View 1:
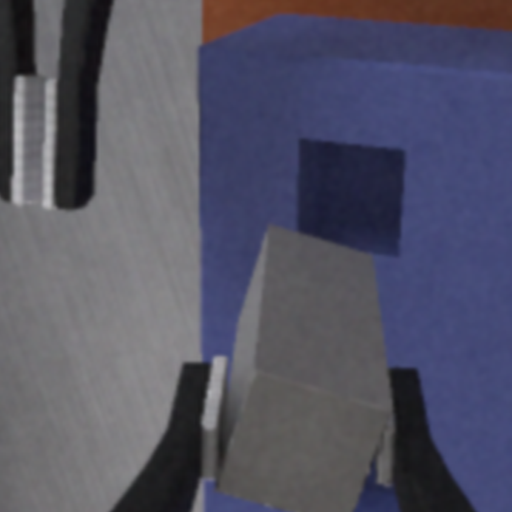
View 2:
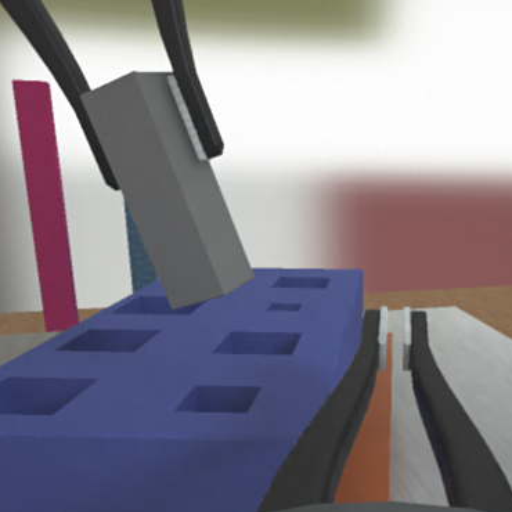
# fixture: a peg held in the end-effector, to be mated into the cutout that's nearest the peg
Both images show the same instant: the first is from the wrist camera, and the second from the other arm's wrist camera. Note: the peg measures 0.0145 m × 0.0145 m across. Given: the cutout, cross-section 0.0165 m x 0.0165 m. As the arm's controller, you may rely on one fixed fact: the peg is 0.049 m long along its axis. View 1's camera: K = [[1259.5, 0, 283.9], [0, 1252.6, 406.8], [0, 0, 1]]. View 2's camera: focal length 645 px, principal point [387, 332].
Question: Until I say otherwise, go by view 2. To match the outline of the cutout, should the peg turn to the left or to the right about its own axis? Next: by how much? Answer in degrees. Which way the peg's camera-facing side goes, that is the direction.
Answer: 16° right
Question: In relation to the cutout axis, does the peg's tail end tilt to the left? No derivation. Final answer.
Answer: Yes
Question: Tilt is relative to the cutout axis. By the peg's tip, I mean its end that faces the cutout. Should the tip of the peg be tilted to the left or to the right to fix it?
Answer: The tip should be tilted to the left.
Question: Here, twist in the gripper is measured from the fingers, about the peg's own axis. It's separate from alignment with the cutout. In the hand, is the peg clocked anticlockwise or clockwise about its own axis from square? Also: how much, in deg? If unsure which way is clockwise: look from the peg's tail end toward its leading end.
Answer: 16° clockwise
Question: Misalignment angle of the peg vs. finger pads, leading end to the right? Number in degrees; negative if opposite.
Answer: 0
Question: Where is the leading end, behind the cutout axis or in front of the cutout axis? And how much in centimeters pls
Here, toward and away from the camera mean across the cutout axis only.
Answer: 0.61 cm behind
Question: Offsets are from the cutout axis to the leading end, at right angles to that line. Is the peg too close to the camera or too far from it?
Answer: Too far
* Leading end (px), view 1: [304, 287]
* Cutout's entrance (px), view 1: [349, 198]
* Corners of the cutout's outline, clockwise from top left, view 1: [298, 138], [405, 149], [399, 257], [296, 243]
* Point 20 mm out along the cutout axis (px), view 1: [305, 236]
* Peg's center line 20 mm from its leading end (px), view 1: [303, 343]
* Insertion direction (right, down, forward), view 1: [0.34, -0.40, 0.85]
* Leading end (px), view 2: [214, 293]
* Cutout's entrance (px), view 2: [220, 398]
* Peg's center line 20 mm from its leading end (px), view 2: [181, 211]
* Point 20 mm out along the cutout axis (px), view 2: [215, 316]
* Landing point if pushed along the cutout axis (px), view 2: [220, 389]
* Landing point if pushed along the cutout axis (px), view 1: [356, 237]
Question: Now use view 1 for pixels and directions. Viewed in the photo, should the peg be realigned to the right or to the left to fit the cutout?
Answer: Left
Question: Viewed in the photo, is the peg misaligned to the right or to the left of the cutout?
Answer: Right
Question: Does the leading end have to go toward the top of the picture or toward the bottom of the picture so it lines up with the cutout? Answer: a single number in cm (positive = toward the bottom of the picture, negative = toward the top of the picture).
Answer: -0.60
